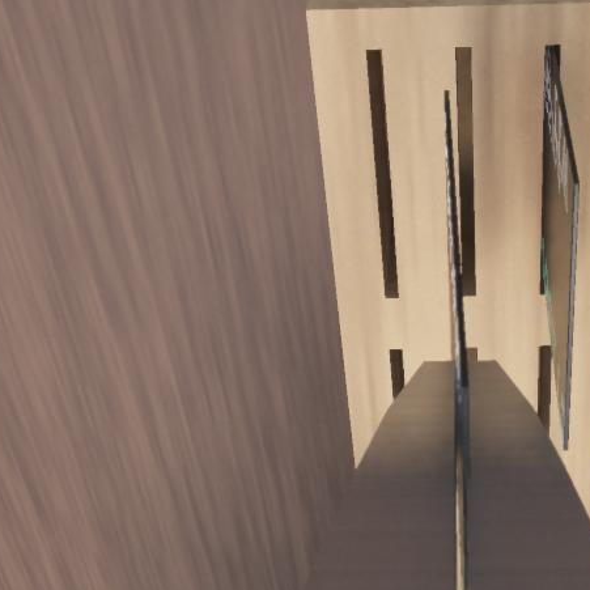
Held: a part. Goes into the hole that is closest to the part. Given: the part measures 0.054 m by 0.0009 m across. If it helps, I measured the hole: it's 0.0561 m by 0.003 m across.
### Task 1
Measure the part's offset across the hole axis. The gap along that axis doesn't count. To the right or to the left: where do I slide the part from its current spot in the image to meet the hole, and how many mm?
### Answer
To the right, 3.4 mm
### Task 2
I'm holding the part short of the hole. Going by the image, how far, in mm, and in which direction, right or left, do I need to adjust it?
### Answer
3.4 mm, right
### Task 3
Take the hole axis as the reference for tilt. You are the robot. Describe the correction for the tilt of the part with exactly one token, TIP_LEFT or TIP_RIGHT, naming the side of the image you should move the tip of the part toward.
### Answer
TIP_RIGHT
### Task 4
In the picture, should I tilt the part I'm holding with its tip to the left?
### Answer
No
